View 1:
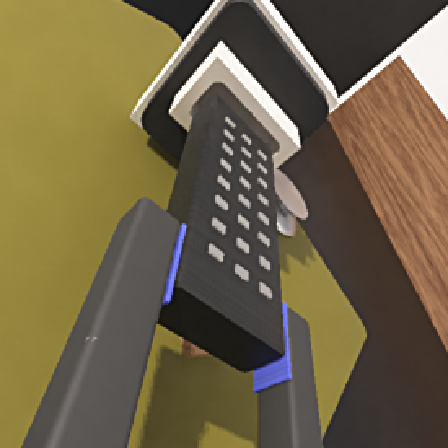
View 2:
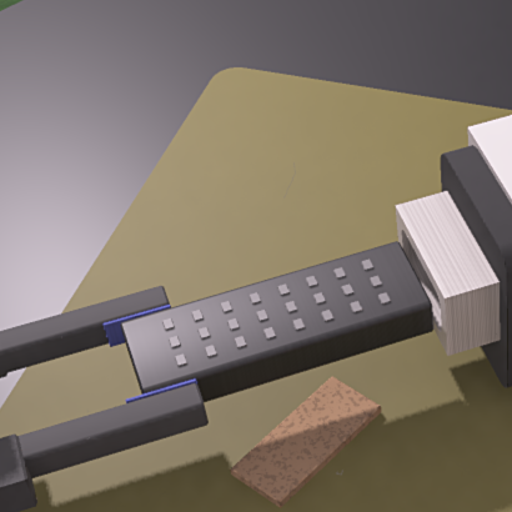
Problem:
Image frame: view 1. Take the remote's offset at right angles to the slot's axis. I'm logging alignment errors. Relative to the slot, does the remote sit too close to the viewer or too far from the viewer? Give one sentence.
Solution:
It sits too far from the viewer.
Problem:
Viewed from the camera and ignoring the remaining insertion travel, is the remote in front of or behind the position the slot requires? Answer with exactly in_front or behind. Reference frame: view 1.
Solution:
behind
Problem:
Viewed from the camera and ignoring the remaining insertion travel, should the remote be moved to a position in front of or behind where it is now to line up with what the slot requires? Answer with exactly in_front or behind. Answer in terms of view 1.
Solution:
in_front
